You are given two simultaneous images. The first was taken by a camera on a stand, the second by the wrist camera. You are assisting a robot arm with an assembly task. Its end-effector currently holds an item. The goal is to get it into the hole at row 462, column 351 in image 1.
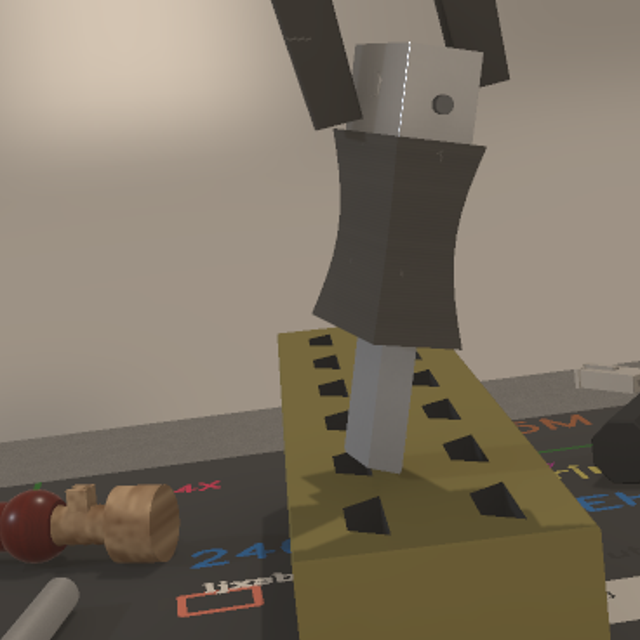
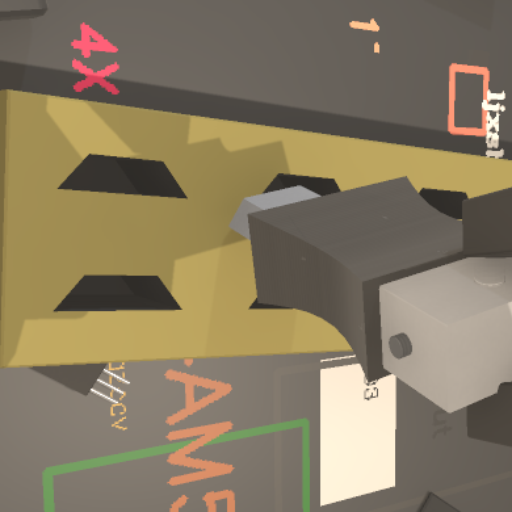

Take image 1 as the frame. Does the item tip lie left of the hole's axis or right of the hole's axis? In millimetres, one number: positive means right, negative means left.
3.0
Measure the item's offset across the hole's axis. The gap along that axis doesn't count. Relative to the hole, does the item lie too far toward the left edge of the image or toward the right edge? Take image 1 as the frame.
It lies too far toward the right edge.
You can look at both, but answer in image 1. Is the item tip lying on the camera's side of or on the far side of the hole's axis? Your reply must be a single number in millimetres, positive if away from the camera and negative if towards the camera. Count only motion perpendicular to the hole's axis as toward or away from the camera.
-8.4
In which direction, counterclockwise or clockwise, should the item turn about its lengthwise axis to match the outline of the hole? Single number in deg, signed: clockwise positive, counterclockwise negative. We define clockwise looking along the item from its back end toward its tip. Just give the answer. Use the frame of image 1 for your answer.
17
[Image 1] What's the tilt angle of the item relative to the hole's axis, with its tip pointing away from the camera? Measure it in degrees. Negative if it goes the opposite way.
-1
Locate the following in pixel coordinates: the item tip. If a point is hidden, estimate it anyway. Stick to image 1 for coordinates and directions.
(368, 459)
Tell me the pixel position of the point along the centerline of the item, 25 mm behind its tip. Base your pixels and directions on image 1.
(385, 316)
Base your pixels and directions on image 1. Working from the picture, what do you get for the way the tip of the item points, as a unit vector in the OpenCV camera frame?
[-0.12, 0.99, 0.07]
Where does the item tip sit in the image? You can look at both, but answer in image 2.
(272, 202)
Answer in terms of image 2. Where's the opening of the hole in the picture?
(306, 191)
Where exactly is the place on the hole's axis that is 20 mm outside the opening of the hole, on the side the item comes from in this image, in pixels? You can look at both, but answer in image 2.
(364, 196)
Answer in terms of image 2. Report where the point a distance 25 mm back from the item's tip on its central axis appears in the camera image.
(342, 241)
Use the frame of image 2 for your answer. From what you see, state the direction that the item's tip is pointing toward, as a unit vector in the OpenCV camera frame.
[-0.64, -0.34, 0.69]
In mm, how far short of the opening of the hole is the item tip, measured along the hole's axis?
2.2 mm
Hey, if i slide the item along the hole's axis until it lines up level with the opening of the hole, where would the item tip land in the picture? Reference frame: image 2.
(266, 202)
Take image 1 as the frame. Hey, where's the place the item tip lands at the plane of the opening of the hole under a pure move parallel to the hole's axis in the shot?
(369, 472)
